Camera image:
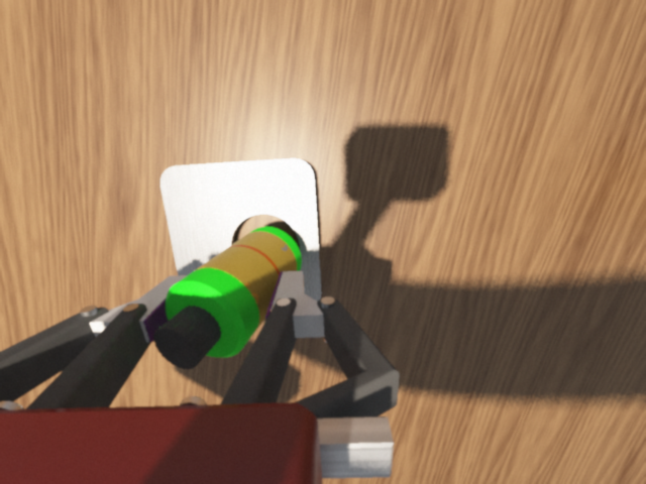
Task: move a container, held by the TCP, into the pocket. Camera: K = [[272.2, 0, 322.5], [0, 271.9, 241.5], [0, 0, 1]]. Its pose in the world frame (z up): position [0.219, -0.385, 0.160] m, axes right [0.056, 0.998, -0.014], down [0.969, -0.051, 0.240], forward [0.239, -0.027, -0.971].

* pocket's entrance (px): [265, 247]
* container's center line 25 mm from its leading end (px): [249, 277]
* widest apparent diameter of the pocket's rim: 70 px
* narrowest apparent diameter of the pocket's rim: 65 px
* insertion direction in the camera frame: [0.01, -0.24, 0.97]
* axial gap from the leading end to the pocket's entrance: 7.3 mm
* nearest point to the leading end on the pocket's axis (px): [262, 251]
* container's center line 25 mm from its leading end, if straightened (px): [263, 270]
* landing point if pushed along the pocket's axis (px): [276, 251]
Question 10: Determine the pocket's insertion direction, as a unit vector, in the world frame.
[0.00, 0.00, -1.00]
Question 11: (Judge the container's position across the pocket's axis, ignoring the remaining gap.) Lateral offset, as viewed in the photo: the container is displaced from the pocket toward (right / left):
Right
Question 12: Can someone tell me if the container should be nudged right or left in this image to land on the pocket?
It should be nudged left.
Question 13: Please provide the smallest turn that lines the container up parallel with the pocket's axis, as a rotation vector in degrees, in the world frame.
[-17, -9, 0]
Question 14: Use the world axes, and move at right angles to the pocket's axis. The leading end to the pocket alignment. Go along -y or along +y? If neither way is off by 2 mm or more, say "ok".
-y
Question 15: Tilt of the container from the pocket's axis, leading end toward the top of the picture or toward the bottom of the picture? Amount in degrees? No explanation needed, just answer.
10° up
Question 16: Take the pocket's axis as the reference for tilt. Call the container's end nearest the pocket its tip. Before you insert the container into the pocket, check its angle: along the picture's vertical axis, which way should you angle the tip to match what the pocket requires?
Down
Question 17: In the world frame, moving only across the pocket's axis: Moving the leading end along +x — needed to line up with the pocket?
no
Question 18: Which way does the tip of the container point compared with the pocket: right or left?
Right
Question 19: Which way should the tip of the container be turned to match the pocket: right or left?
Left
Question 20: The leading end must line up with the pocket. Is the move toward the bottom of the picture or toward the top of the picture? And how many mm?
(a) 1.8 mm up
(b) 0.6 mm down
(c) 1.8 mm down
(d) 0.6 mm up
a
